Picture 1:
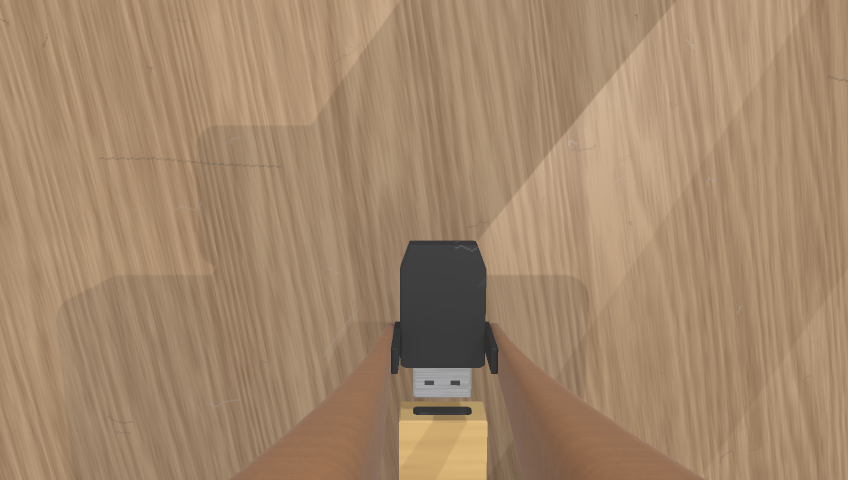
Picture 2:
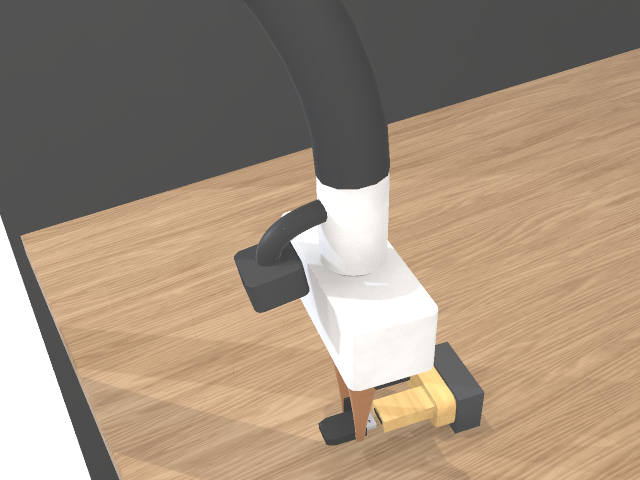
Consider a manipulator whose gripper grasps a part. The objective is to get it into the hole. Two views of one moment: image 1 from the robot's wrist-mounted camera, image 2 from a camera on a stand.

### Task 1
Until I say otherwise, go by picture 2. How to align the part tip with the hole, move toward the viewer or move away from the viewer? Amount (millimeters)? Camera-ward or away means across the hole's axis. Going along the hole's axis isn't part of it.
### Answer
0.1 mm away
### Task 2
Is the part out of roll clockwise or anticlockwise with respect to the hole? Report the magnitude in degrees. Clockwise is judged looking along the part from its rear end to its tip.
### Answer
0 deg
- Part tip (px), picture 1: [441, 394]
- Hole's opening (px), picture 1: [442, 410]
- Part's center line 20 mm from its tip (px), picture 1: [442, 318]
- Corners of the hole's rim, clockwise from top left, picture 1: [413, 406], [471, 406], [472, 415], [412, 415]
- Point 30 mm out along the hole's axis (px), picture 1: [443, 297]
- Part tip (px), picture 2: [372, 418]
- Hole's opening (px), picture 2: [378, 416]
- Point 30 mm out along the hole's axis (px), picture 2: [340, 428]
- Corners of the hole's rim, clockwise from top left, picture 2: [374, 406], [382, 421], [382, 426], [374, 411]
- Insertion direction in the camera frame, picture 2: [0.94, -0.22, 0.26]
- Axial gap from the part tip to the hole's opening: 4.5 mm
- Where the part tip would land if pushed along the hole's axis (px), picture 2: [378, 416]
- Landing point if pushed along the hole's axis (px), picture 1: [441, 410]
